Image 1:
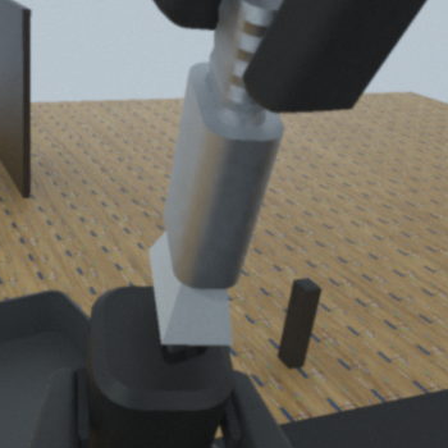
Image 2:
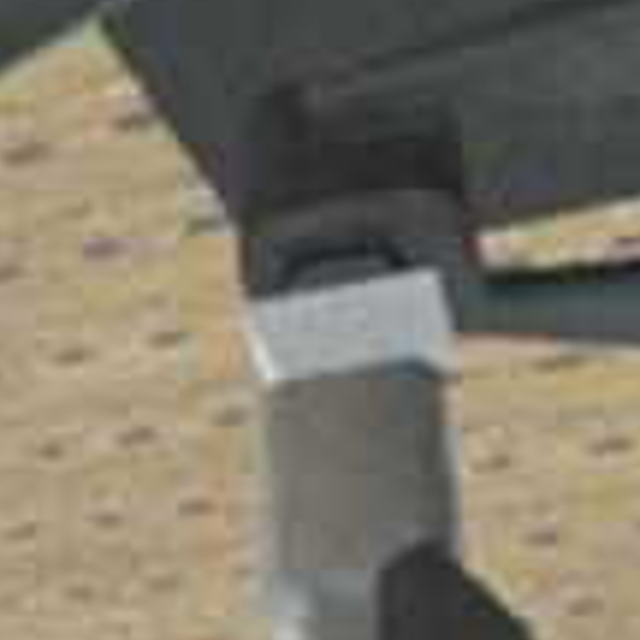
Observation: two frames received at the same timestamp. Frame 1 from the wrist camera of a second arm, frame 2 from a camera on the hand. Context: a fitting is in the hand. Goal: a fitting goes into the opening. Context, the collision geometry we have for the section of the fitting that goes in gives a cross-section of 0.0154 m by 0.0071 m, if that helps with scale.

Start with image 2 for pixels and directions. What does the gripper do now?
It's lined up and straight, so push it straight in.
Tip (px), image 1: x=181, y=322
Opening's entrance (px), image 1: x=181, y=328
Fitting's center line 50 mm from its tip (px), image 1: x=238, y=80
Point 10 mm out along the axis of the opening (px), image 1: x=190, y=291
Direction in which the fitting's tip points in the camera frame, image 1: [-0.07, 0.73, 0.68]
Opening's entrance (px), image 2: x=345, y=272
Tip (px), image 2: x=344, y=282
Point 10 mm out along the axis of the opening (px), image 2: x=348, y=329
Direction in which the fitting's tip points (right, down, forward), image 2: [-0.05, -0.64, 0.76]
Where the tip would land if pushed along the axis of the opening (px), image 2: x=344, y=273
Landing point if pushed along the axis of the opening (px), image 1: x=180, y=327
